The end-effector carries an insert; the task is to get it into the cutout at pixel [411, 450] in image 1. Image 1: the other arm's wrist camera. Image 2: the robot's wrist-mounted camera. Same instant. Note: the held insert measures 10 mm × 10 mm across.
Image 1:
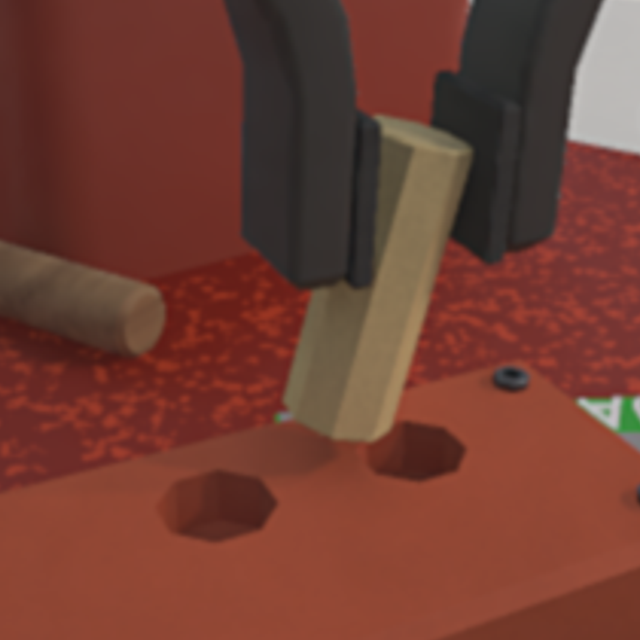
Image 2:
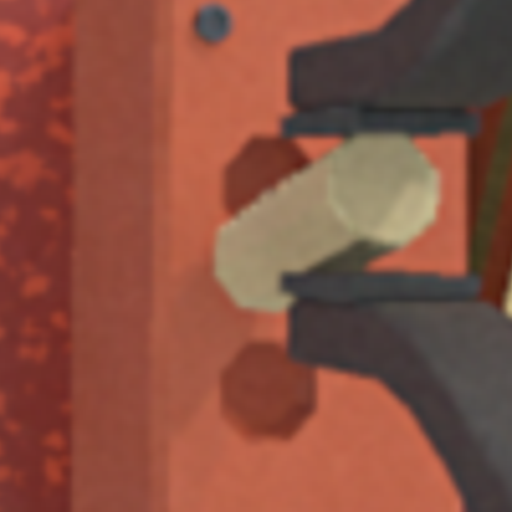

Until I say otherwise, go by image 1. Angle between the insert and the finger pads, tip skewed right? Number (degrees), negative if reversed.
-14

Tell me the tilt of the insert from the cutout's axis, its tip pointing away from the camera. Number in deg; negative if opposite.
-8

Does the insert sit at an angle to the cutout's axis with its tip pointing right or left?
Left
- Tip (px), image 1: (335, 418)
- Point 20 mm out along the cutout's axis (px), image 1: (418, 269)
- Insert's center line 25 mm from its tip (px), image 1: (403, 178)
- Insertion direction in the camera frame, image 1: [-0.01, 0.91, 0.42]
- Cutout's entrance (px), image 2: (271, 187)
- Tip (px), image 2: (261, 261)
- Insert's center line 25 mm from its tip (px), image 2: (363, 198)
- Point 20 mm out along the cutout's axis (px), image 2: (352, 192)
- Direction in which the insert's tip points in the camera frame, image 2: [-0.38, 0.25, 0.89]
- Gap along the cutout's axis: 4.2 mm
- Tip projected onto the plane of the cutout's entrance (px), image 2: (246, 258)
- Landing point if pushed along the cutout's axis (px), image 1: (335, 454)

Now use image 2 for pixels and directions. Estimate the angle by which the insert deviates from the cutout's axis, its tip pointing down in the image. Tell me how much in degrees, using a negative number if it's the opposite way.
+16

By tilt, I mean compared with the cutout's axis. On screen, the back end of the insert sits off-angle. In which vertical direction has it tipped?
Up
